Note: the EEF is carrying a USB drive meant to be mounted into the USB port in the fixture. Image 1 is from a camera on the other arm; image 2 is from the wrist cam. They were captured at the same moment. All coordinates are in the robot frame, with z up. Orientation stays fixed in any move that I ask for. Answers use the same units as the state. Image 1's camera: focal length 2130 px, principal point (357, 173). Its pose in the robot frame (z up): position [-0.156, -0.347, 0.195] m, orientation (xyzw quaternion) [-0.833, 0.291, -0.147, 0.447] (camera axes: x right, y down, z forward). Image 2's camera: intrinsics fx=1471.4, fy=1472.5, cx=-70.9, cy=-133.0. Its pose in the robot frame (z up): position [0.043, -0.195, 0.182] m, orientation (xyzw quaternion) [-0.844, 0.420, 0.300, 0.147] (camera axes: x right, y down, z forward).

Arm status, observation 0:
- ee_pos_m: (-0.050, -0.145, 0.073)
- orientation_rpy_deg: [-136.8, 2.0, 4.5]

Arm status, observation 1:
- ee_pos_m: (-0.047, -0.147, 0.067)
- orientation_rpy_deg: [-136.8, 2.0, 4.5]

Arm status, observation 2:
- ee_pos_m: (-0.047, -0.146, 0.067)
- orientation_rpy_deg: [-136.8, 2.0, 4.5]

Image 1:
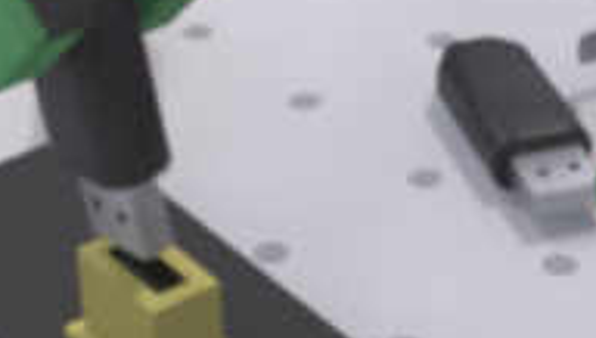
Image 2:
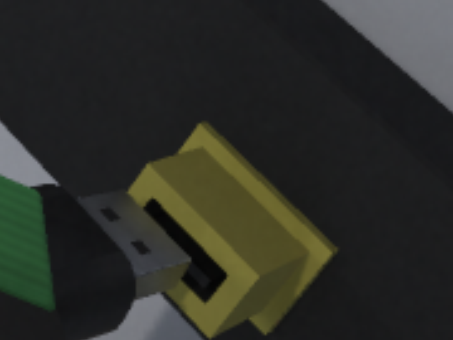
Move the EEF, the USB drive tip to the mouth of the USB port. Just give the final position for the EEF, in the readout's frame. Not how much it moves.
(-0.047, -0.149, 0.064)
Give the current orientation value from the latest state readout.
[-136.8, 2.0, 4.5]
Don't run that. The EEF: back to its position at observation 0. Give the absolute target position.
(-0.050, -0.145, 0.073)
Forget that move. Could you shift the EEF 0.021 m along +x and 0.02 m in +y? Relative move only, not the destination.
(0.021, 0.020, 0.000)
